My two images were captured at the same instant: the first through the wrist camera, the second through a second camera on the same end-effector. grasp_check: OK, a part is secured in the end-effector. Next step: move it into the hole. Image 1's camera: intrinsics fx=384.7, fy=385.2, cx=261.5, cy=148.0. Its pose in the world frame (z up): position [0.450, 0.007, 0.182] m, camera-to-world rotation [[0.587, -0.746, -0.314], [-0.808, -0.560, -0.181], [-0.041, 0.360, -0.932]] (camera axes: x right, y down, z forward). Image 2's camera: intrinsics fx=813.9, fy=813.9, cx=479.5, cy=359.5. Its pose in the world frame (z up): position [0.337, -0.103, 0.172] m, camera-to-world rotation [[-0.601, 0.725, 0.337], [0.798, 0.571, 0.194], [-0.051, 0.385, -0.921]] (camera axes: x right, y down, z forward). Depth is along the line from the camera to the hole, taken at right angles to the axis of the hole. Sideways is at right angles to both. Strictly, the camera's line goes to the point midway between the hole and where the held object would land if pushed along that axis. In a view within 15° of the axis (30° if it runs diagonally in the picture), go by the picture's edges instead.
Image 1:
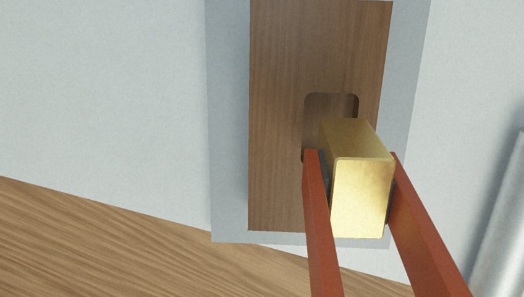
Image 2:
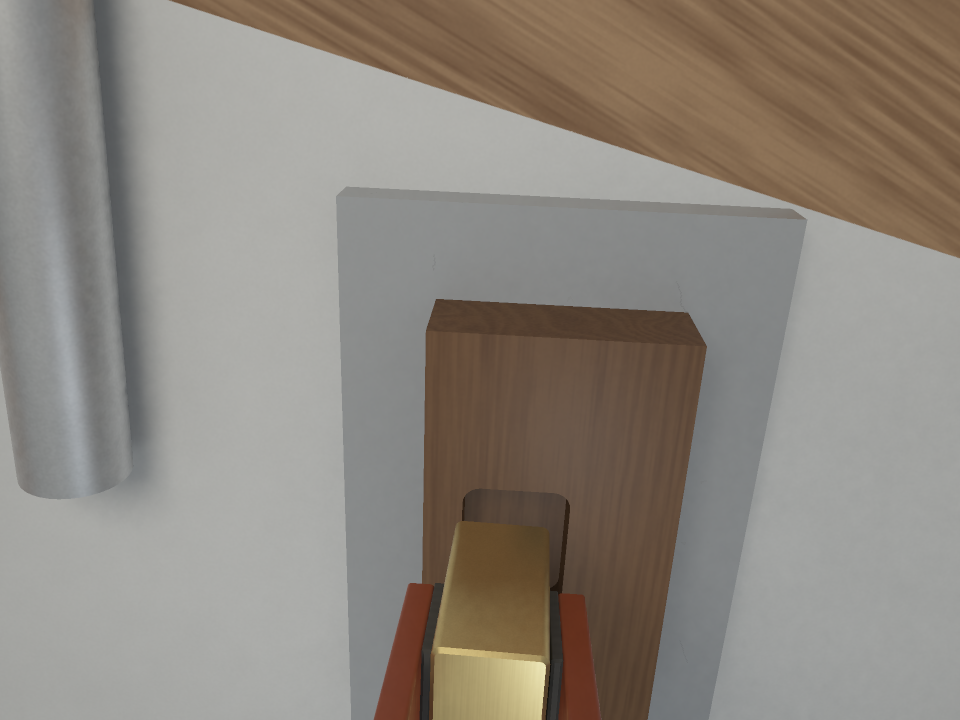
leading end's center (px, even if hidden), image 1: [339, 151]
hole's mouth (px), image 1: [329, 131]
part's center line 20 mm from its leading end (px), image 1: [349, 175]
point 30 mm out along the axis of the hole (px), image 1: [339, 158]
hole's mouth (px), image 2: [512, 556]
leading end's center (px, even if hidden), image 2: [499, 584]
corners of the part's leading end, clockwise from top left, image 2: [459, 521], [546, 528], [536, 643], [454, 636]
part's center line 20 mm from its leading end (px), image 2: [492, 654]
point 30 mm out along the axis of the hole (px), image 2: [510, 658]
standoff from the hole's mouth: 14 mm
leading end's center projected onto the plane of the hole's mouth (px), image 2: [501, 541]
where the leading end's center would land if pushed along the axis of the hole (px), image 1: [334, 139]
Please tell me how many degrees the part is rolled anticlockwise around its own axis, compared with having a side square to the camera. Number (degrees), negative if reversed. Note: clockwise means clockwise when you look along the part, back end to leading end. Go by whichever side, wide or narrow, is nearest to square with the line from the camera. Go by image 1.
-26
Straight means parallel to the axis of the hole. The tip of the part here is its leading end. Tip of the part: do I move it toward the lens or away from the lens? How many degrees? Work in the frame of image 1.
Away from the lens, 3°
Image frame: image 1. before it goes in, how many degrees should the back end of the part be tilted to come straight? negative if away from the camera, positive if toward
+3°
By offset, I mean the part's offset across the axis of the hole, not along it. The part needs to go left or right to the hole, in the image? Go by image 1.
Left
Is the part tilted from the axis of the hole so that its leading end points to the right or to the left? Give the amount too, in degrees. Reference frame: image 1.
0°
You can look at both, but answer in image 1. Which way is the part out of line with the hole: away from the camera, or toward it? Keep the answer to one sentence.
It is out of line away from the camera.
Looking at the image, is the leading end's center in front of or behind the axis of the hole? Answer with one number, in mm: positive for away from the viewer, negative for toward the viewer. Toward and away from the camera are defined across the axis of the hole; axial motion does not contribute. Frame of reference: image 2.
-4
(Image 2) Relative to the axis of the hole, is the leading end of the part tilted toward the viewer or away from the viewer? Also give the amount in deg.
away, 2°
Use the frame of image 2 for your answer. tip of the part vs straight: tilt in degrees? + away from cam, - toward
+2°
